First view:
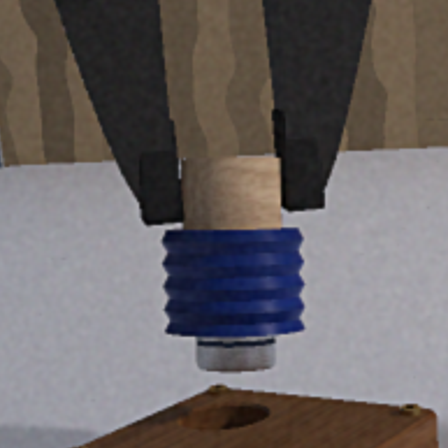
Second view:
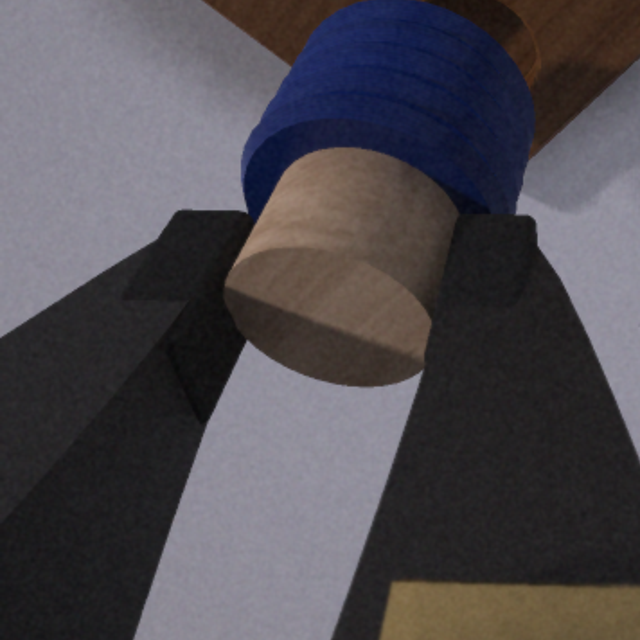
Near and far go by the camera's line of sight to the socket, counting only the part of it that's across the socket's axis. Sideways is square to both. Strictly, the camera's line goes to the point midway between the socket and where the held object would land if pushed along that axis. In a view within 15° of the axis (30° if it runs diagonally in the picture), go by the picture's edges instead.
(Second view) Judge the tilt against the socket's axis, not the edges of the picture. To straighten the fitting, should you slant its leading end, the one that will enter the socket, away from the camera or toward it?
away
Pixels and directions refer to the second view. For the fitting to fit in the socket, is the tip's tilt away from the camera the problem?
No
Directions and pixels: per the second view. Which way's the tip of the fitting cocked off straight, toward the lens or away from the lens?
Toward
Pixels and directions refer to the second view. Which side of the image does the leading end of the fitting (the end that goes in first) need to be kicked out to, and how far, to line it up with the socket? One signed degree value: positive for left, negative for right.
2°
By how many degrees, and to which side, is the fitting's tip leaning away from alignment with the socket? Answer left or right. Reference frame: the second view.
2 degrees, right
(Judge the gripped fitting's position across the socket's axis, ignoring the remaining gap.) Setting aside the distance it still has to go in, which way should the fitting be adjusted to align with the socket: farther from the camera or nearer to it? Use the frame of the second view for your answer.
Farther
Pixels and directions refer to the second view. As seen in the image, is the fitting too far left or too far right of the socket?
Too far left
